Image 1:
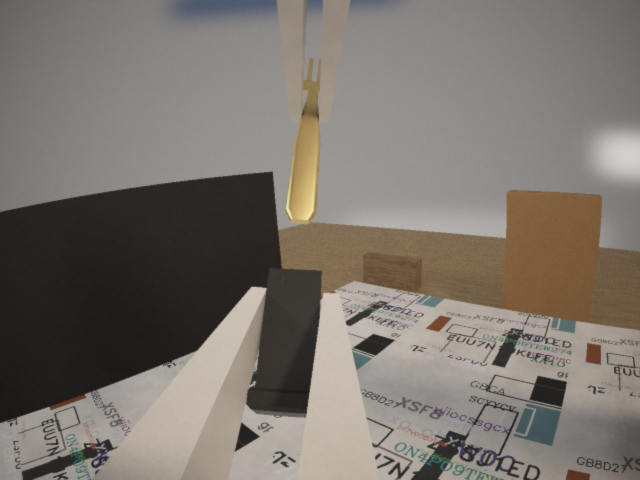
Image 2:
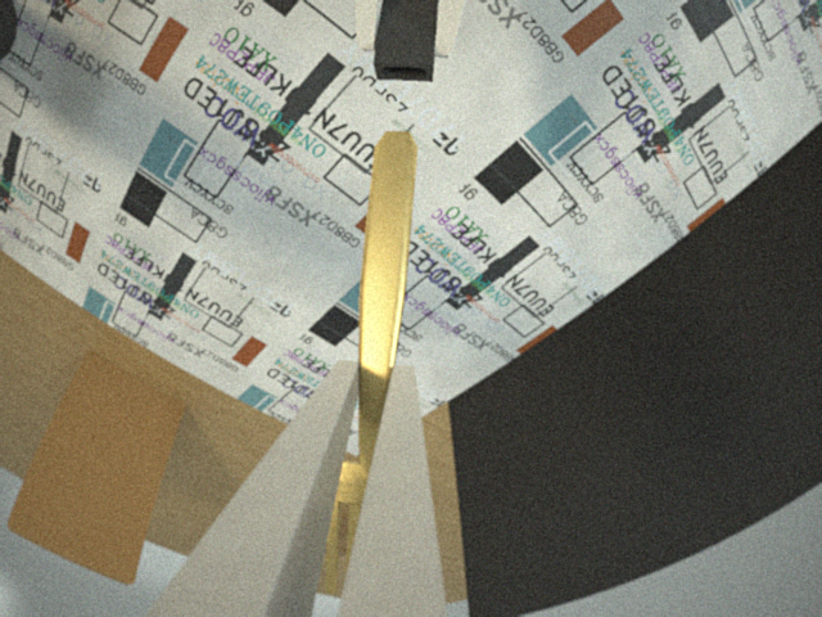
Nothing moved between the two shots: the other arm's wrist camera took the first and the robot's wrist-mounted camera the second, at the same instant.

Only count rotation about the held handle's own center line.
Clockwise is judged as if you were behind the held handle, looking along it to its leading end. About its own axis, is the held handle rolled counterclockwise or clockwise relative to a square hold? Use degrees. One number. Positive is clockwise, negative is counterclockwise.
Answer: -7

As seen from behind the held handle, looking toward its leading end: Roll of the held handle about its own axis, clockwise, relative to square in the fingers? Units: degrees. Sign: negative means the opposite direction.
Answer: -7
